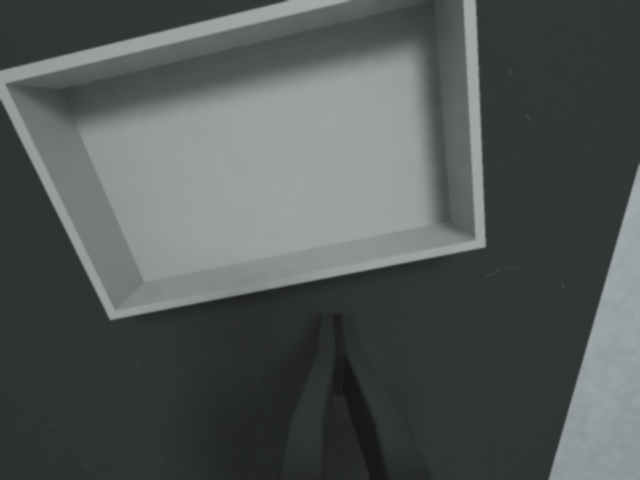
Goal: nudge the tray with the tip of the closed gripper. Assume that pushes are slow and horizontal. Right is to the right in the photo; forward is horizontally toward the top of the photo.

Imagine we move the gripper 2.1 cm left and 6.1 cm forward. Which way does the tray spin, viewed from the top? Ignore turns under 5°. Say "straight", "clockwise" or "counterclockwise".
straight

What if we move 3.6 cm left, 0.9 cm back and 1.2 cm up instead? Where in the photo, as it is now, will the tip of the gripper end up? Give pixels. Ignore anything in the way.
(264, 363)

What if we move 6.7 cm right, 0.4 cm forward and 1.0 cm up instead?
(474, 337)

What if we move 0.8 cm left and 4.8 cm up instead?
(322, 409)
